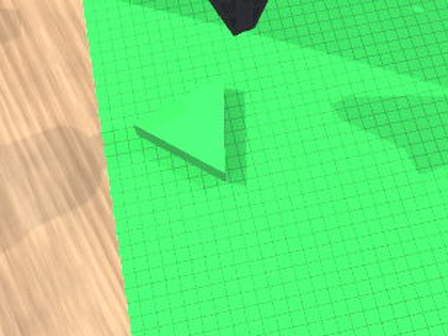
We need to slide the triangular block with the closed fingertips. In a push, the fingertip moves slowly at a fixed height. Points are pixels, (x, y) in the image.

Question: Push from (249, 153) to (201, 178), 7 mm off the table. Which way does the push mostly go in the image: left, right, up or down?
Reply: left

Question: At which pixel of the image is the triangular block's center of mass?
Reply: (194, 128)

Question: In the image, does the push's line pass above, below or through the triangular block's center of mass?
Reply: Below it

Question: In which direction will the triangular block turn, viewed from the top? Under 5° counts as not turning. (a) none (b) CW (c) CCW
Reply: b
